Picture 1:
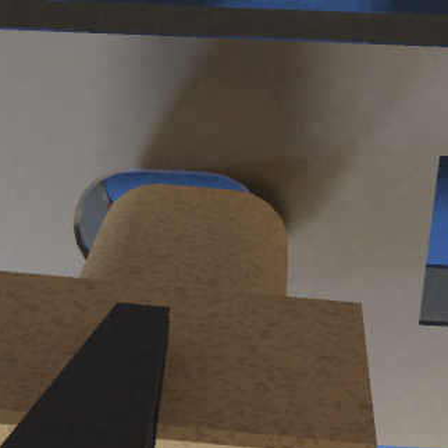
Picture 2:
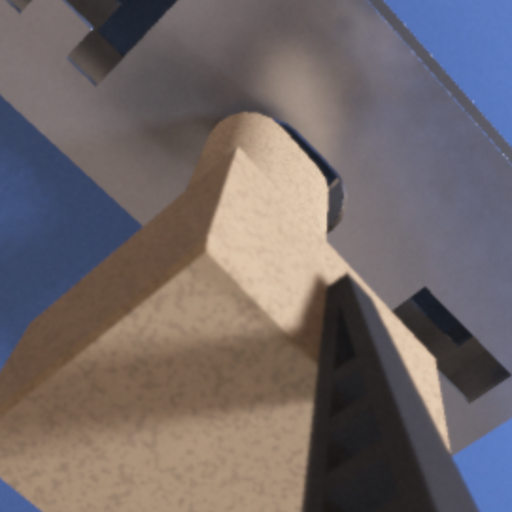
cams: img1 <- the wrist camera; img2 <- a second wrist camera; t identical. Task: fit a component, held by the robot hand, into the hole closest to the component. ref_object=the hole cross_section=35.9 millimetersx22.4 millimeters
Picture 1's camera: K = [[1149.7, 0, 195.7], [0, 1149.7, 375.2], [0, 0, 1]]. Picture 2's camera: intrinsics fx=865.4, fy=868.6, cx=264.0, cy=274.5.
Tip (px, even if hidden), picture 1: [195, 240]
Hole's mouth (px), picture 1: [169, 230]
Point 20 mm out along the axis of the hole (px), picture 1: [157, 269]
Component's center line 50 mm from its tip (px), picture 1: [168, 357]
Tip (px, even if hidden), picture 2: [267, 172]
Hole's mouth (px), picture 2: [283, 181]
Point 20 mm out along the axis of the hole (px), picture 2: [277, 212]
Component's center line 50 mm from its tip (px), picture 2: [247, 262]
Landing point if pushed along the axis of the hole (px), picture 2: [268, 166]
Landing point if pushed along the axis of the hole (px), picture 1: [197, 232]
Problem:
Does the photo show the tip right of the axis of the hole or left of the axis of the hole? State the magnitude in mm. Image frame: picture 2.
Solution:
Left, 4.4 mm
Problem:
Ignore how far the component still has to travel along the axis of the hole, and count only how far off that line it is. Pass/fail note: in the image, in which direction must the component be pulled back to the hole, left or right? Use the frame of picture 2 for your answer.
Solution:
Right
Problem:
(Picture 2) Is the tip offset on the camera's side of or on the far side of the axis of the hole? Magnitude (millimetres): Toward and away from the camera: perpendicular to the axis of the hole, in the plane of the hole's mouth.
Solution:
Camera's side, 3.3 mm
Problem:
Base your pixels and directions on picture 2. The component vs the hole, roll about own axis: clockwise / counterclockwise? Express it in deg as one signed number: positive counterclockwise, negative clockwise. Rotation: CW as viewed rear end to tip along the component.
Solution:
-2
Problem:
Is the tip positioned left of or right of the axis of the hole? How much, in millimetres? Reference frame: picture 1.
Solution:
Right, 5.4 mm
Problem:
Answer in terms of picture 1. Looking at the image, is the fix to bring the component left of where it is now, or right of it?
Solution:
The fix is to bring it left.
